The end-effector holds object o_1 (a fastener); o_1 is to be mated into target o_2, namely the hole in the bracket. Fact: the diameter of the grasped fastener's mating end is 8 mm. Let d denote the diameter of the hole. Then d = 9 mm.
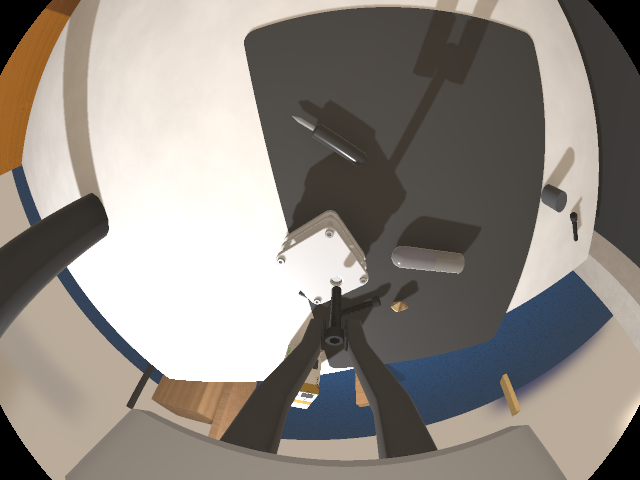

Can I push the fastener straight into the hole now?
Yes. It's lined up and straight, so guide it straight in.
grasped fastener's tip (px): [336, 289]
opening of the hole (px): [336, 281]
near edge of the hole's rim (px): [336, 276]
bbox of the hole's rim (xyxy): [331, 277, 342, 285]
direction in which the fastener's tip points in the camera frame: [0.08, -0.48, 0.87]
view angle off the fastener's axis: 41°
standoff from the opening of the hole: 10 mm
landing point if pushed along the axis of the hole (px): [336, 281]
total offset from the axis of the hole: 0 mm
